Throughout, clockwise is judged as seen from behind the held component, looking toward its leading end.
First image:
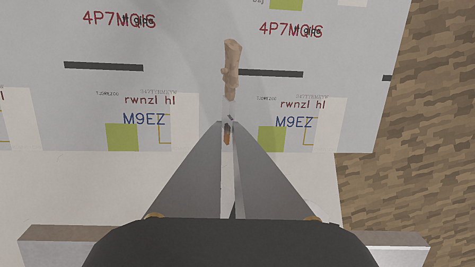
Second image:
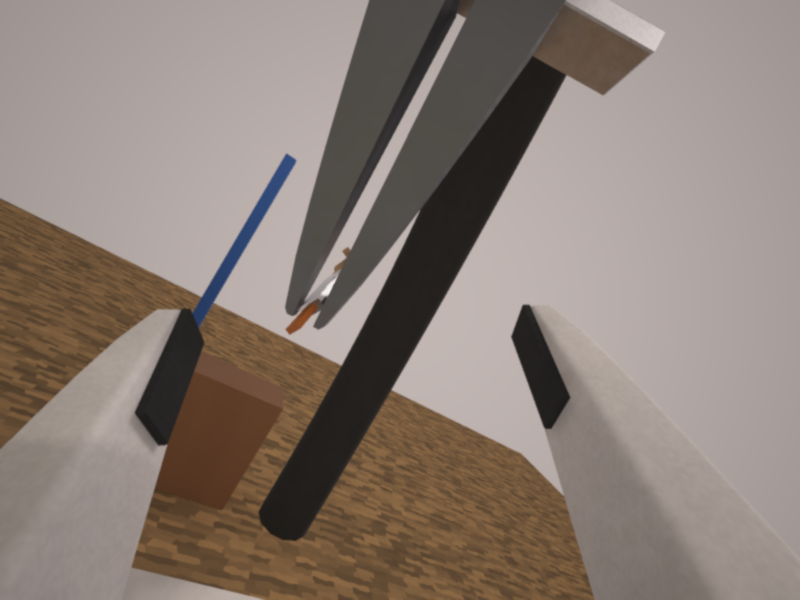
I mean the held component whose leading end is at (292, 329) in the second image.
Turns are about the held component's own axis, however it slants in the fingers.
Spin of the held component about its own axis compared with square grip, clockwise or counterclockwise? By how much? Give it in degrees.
30 degrees counterclockwise
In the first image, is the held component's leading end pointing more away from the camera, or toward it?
Away
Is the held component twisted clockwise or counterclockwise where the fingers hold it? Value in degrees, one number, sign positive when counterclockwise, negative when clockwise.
+30
